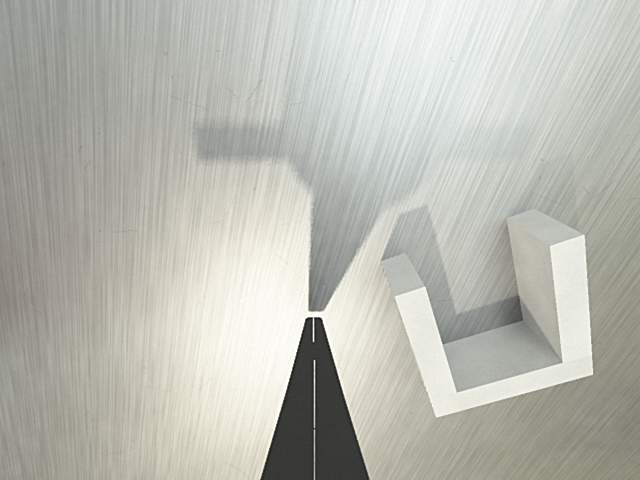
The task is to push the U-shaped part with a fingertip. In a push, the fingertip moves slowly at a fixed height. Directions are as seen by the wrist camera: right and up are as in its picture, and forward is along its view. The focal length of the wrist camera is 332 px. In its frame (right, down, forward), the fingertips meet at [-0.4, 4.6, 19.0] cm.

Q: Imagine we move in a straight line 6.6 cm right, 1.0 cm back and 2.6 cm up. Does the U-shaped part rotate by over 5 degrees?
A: Yes

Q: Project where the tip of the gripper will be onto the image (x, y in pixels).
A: [436, 276]

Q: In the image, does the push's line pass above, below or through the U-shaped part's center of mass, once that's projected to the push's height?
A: Above it
